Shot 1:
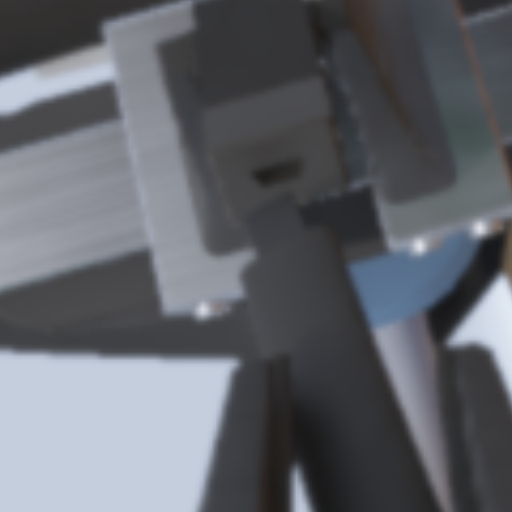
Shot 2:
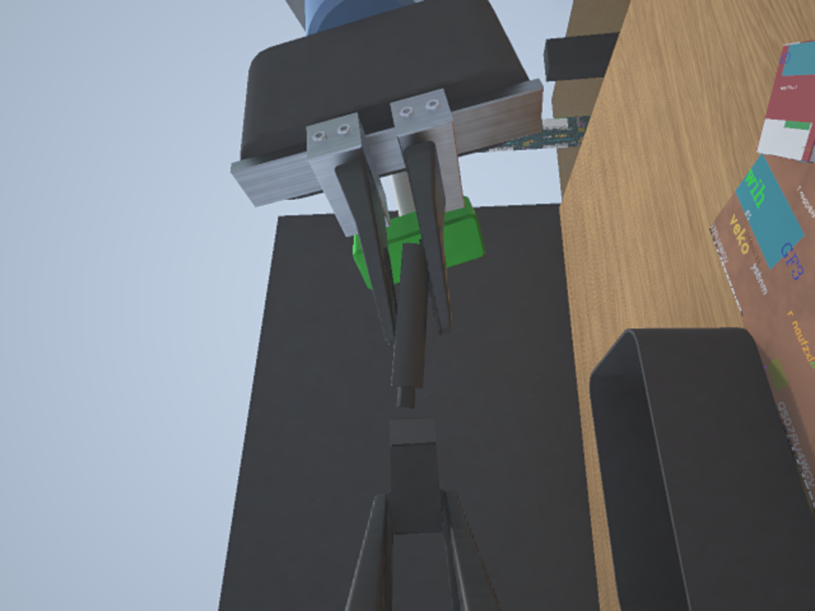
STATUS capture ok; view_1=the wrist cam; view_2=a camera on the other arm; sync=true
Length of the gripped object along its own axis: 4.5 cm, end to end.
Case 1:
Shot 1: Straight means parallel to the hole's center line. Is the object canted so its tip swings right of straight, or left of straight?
Left
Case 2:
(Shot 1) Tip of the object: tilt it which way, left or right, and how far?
7° to the right
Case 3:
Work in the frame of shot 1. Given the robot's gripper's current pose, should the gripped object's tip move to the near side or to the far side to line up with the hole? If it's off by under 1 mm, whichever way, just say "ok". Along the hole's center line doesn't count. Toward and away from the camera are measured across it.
ok
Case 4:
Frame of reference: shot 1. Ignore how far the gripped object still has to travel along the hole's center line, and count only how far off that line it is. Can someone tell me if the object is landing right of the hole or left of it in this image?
It's landing left of it.
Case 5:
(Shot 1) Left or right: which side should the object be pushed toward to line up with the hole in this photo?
right
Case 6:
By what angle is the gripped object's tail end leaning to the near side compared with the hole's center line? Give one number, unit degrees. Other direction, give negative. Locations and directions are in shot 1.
-5
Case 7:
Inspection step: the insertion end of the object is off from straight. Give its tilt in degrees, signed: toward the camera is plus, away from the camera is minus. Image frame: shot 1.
5°
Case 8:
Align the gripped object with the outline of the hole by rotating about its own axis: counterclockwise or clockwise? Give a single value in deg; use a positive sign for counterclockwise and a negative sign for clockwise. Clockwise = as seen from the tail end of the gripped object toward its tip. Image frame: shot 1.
-10
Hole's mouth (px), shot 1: (280,173)
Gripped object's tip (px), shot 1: (271,208)
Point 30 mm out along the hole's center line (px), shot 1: (329,475)
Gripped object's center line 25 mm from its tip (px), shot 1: (362,474)
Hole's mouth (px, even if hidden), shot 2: (411,421)
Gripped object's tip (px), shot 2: (405,407)
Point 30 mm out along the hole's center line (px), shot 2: (405,310)
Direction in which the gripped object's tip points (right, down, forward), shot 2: [-0.07, 0.92, -0.38]
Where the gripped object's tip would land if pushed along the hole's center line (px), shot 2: (406,421)
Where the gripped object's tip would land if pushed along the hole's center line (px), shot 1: (267,181)
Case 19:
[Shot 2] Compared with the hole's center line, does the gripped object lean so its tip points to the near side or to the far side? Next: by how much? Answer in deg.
Far side, 6°
